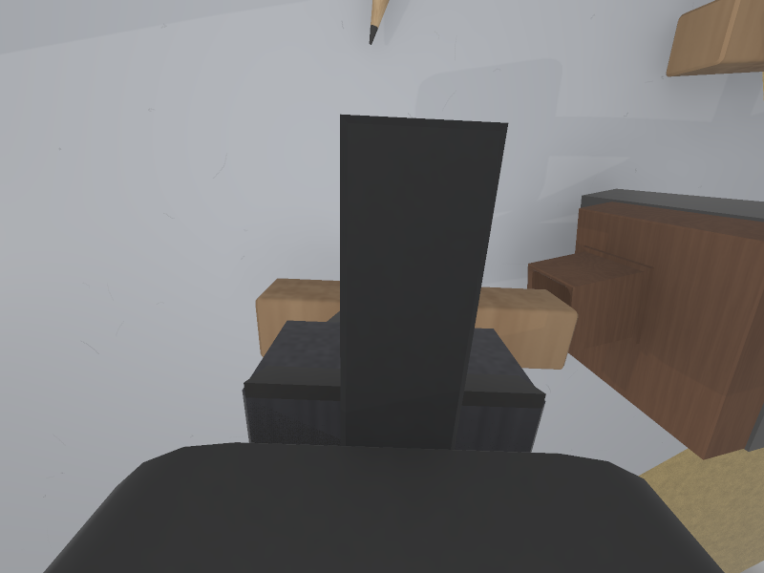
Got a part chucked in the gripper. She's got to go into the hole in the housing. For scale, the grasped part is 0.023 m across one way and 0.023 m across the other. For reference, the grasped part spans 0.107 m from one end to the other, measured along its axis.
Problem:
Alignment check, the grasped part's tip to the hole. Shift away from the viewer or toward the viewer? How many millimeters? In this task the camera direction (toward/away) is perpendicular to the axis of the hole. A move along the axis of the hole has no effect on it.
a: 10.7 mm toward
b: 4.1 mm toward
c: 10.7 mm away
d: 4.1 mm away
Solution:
c

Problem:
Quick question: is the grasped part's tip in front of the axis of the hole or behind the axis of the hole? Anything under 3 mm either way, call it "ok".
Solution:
in front

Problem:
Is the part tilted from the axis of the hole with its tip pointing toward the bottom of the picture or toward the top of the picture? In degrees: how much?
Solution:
15° down

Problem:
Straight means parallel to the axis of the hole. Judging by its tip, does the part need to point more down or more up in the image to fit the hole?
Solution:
up
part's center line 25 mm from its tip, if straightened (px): [491, 342]
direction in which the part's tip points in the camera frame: [1.00, 0.04, 0.02]
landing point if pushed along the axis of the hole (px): [570, 324]
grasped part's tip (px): [555, 327]
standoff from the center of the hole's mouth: 6.1 mm
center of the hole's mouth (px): [546, 305]
